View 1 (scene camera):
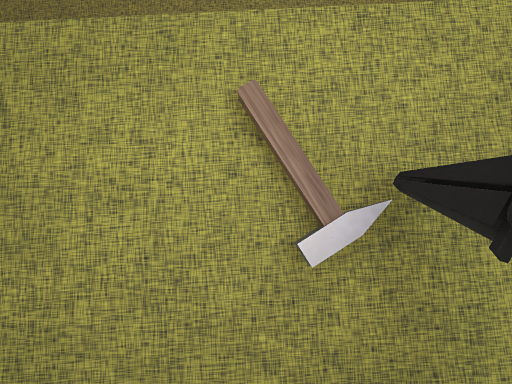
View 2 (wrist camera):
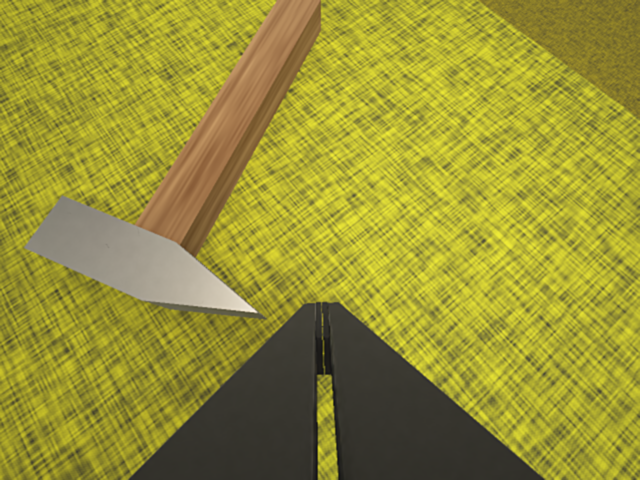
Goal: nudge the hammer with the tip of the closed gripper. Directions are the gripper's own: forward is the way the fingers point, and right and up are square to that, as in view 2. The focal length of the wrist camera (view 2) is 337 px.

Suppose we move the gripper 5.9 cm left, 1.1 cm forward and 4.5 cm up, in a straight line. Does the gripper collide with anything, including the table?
Yes

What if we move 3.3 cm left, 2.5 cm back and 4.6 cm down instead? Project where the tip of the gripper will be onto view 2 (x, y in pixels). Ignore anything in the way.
(238, 463)

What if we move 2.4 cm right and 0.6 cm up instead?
(378, 301)

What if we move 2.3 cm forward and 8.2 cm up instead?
(314, 122)
